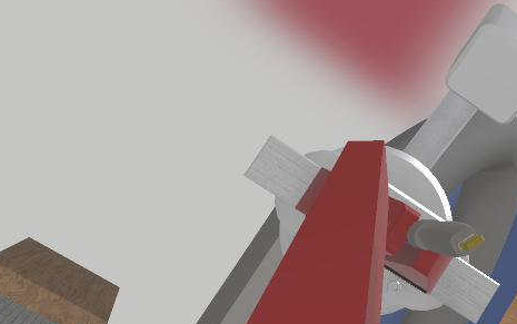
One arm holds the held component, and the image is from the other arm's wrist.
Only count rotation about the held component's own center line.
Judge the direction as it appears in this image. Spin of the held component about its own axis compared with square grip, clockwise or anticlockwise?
Clockwise
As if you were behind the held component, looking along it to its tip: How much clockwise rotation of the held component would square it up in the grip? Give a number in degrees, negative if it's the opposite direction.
27
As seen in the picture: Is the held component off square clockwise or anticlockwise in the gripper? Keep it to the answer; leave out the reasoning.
Clockwise
